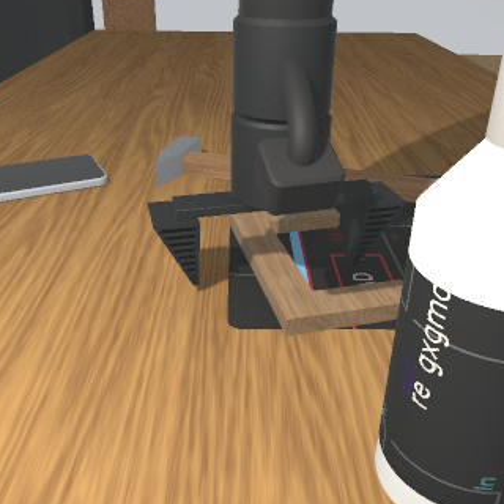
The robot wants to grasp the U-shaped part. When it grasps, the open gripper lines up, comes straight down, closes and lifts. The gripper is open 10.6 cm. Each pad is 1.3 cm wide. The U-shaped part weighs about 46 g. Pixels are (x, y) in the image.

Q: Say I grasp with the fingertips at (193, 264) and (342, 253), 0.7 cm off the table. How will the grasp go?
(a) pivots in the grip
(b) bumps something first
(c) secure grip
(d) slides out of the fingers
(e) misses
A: c
